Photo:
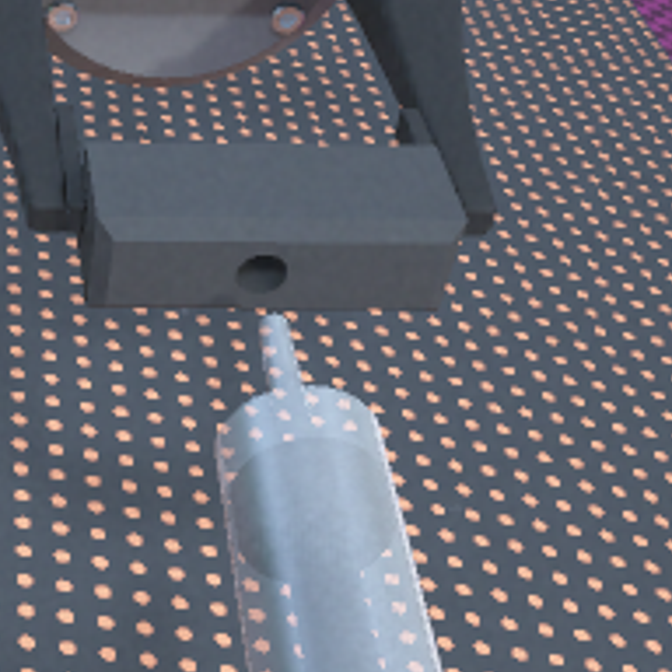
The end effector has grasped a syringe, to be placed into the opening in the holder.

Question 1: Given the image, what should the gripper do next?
Tilt the syringe's back end 2° right, pivoting on its tip. Then push it straight in.
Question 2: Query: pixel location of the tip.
(272, 324)
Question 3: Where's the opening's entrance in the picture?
(261, 274)
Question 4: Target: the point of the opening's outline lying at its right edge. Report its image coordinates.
(287, 268)
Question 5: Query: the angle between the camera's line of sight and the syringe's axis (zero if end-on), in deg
43
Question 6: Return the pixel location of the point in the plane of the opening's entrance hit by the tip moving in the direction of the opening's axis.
(260, 278)
